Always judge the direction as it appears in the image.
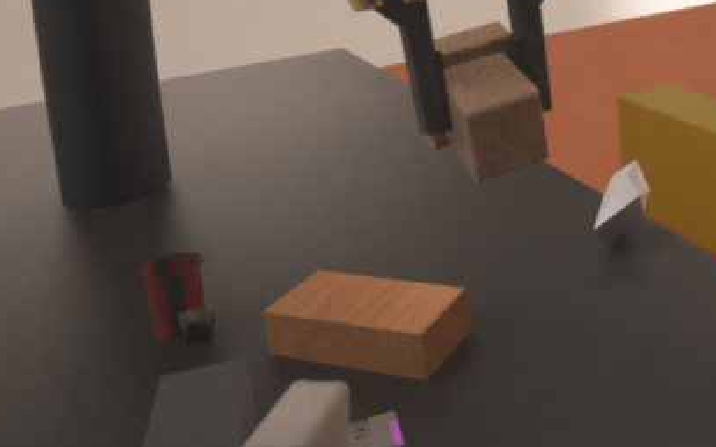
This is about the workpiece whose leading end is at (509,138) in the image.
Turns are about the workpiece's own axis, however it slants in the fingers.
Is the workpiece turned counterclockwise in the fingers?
Yes

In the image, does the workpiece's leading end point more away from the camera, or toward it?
Toward
